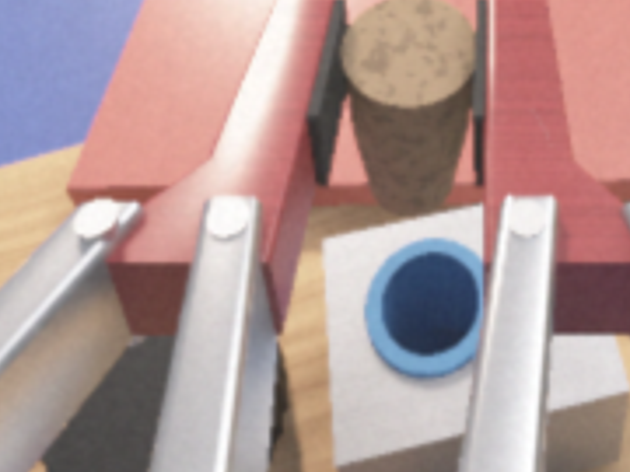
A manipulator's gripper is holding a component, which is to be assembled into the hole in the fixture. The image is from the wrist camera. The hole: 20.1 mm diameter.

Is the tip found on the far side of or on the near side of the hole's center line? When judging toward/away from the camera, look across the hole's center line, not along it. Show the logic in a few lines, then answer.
Tip at (411, 175), hole at (430, 301)
Gap along the axis ≈ 40.2 mm
Pushed straight in, it lands at (429, 282)
Its miss has a component of 19.6 px to the far side
Scale that way ≈ 5.03 px/mm
Offset = 19.6 / 5.03 = 3.9 mm
=> far side
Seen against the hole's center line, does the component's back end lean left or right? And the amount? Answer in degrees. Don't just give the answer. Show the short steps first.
Tip at (411, 175)
30 mm back along its center line: (410, 71)
If it were straight, that would be at (395, 71)
The difference has a component of 15.4 px right
At about 6.44 px/mm, that's 15.4 / 6.44 = 2.4 mm
Its back end leans asin(2.4 / 30) = 5° that way, so its tip points left
=> right, 5°
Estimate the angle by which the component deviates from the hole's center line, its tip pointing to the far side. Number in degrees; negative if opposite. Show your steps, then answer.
Tip at (411, 175)
30 mm back along its center line: (410, 71)
If it were straight, that would be at (395, 71)
The difference has a component of 3.2 px to the near side
At about 5.26 px/mm, that's 3.2 / 5.26 = 0.6 mm
Its back end leans asin(0.6 / 30) = 1° that way, so its tip points to the far side
=> 1
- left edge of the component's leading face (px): (368, 183)
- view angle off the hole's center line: 24°
